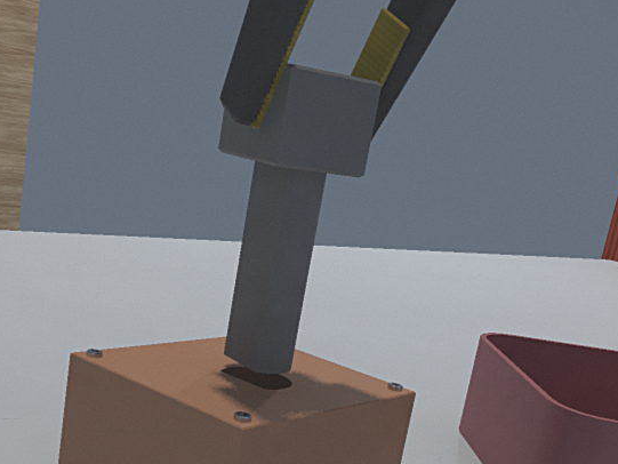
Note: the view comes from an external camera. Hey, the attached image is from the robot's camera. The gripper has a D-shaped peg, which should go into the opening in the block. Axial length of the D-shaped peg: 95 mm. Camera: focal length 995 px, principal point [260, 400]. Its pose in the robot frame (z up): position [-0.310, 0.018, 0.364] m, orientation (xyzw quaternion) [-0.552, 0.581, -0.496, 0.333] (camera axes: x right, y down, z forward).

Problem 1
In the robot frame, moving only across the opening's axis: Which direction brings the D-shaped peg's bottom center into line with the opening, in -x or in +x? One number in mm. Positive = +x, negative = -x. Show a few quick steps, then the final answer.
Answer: Move right ≈ 0.9 mm, along [-0.21, -0.98, 0.00]
Move away from the camera ≈ -5.1 mm, along [0.98, -0.21, 0.00]
x: 0.9 × -0.21 + -5.1 × 0.98 = -5.2 mm
Answer: -5.2
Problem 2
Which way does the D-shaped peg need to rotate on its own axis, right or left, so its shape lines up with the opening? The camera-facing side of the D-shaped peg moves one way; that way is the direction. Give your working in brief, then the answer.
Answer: Across its bottom, its midline runs from [231, 362] to [278, 362]
Matched to the opening, that would run from [237, 365] to [273, 360]
So it's rolled about 16° left
Answer: Right
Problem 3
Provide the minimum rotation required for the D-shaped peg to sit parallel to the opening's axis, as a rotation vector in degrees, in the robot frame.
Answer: [0, 0, 0]
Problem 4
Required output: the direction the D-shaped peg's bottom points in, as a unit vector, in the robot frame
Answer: [-0.01, 0.01, -1.00]
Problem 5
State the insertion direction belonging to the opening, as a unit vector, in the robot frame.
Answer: [0.00, 0.00, -1.00]
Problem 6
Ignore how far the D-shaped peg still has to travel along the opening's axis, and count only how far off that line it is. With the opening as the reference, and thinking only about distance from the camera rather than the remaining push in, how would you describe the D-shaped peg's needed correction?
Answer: Closer to the camera
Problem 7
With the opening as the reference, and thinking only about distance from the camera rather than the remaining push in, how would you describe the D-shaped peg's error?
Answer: Further from the camera than the target
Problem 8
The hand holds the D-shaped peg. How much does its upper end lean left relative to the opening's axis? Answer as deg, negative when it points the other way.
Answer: 0
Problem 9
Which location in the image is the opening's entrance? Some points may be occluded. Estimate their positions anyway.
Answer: [255, 377]
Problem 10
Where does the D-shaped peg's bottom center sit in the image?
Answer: [255, 362]
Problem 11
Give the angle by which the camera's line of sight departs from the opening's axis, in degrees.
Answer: 75 degrees
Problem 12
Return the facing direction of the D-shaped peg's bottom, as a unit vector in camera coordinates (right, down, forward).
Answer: [-0.17, 0.95, 0.28]
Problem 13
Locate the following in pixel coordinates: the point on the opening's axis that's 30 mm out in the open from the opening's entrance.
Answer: [270, 289]
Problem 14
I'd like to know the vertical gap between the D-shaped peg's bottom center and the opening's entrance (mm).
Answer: 3.7 mm
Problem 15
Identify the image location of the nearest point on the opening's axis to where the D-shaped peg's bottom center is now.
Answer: [257, 367]
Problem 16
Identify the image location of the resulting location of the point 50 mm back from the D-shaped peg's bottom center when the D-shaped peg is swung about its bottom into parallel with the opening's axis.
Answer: [280, 214]
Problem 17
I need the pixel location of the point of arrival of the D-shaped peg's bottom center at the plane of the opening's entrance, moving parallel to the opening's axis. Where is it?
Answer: [254, 373]
